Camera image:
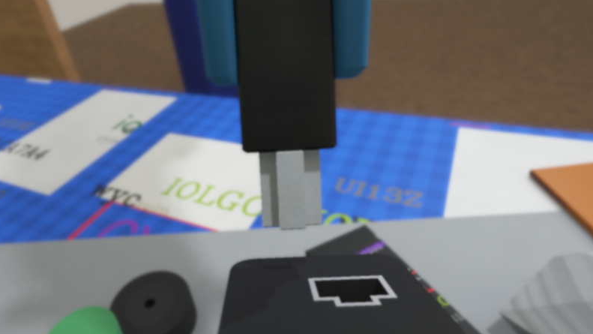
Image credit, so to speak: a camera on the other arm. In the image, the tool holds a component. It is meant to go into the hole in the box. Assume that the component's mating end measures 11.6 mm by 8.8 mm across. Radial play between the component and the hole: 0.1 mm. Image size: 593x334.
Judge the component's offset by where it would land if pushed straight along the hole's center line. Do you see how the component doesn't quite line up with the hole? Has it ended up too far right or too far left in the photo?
It's ended up too far left.
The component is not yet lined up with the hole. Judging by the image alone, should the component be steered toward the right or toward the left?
Toward the right
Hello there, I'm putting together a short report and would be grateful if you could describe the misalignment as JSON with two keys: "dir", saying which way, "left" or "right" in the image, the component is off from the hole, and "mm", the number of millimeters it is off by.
{"dir": "left", "mm": 10.6}
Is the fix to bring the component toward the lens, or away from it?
Toward the lens, 9.4 mm.
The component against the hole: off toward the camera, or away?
away
